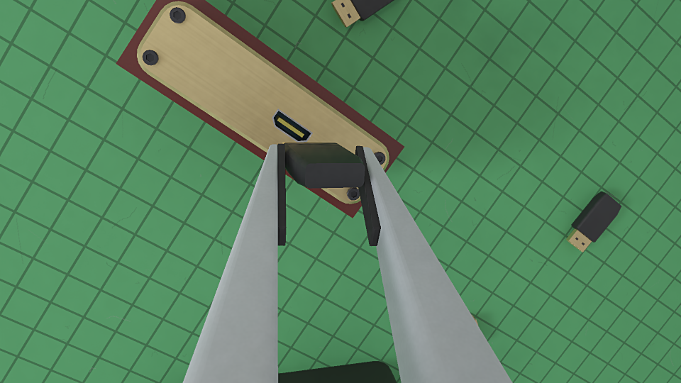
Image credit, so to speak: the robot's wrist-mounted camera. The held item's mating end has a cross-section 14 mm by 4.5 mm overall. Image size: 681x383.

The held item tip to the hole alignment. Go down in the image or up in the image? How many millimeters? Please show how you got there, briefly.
Tip at (303, 149), hole at (291, 127)
Gap along the axis ≈ 26.5 mm
Pushed straight in, it lands at (295, 136)
Its miss has a component of 8.6 px down in the image
Scale that way ≈ 2.69 px/mm
Offset = 8.6 / 2.69 = 3.2 mm
=> up, 3.2 mm
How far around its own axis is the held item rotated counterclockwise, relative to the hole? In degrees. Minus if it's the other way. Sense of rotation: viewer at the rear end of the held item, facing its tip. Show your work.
Across its tip, its midline runs from (303, 155) to (304, 142)
Matched to the hole, that would run from (300, 154) to (307, 143)
So it's rolled about 33° counterclockwise
=> 33
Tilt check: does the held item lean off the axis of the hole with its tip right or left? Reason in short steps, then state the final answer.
Tip at (303, 149)
30 mm back along its center line: (328, 169)
If it were straight, that would be at (316, 169)
The difference has a component of 11.1 px right
At about 3.7 px/mm, that's 11.1 / 3.7 = 3.0 mm
Its rear end leans asin(3.0 / 30) = 6° that way, so its tip points left
=> left
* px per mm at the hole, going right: 2.7
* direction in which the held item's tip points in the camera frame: [-0.28, -0.26, 0.92]
